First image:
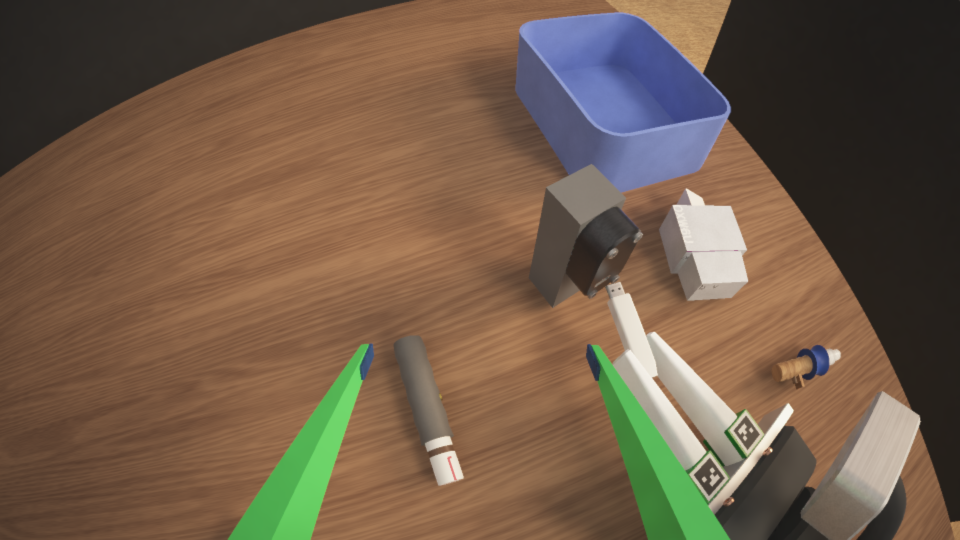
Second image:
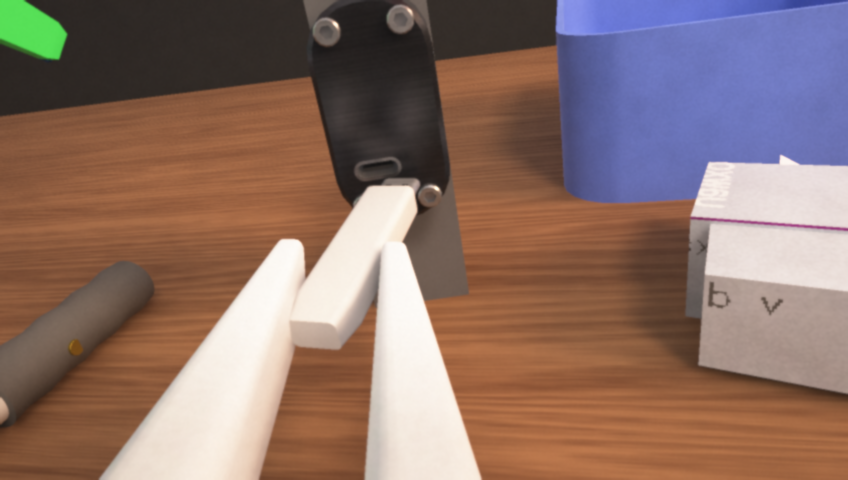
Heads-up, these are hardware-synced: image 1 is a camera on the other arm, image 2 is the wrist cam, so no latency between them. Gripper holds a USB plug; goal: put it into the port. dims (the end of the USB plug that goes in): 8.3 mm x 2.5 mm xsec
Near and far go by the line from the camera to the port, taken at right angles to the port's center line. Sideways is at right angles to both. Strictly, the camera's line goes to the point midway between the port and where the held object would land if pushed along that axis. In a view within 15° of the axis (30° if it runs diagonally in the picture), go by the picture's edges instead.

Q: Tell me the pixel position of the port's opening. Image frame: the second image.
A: [377, 169]
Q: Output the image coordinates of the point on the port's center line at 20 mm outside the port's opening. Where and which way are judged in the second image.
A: [372, 204]
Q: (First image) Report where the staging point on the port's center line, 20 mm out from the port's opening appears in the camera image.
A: [629, 313]
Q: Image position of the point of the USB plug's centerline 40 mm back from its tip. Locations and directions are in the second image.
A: [332, 303]
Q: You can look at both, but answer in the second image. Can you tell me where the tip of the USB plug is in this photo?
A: [401, 183]
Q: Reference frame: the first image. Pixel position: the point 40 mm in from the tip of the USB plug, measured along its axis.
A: [642, 363]
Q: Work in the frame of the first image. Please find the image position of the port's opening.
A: [602, 281]
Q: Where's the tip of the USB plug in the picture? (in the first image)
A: [612, 284]
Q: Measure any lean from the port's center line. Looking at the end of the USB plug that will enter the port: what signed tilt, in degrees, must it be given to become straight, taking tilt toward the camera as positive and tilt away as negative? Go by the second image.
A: -11°
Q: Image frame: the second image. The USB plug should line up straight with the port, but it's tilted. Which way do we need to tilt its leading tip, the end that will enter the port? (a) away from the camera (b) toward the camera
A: a
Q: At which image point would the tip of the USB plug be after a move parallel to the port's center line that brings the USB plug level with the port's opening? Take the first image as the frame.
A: [608, 279]
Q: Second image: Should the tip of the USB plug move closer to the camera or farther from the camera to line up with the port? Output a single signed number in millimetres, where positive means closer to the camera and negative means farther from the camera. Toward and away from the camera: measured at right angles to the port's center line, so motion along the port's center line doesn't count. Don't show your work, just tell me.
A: 1.5
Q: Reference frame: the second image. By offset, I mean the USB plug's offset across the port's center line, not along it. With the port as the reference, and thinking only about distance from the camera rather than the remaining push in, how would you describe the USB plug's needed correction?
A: Closer to the camera
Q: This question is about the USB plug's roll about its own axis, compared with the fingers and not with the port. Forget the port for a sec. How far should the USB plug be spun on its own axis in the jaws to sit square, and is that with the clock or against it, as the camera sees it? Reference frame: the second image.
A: 12 degrees with the clock
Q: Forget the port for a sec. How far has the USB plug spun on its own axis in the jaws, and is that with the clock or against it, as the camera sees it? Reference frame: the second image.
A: 12 degrees against the clock
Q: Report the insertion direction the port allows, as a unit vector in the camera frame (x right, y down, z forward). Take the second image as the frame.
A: [-0.02, -0.45, 0.89]
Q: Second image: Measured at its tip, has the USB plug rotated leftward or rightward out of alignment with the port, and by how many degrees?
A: Rightward, 15°
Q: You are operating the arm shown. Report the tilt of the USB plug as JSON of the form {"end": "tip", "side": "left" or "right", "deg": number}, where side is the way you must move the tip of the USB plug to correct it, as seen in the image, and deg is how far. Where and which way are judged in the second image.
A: {"end": "tip", "side": "left", "deg": 15}
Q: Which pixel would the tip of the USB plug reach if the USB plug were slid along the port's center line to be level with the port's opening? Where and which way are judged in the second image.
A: [402, 177]
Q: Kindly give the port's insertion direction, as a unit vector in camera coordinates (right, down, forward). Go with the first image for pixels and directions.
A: [-0.55, -0.73, 0.41]
